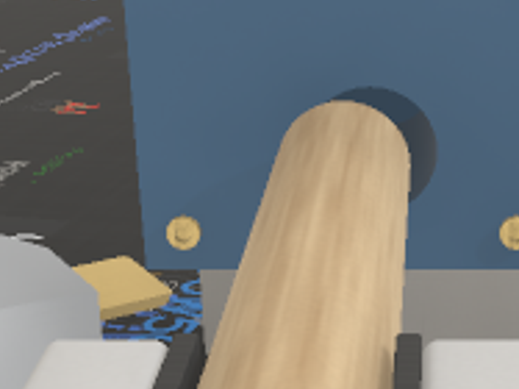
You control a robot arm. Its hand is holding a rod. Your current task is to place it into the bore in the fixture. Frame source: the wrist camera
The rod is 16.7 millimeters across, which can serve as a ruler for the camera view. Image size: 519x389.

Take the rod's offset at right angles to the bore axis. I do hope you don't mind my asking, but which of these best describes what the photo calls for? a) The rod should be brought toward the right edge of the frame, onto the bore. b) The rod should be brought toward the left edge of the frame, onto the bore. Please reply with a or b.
a
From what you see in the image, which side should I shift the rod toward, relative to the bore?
The right
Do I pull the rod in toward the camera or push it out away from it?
Pull it in toward the camera, 0.7 mm.
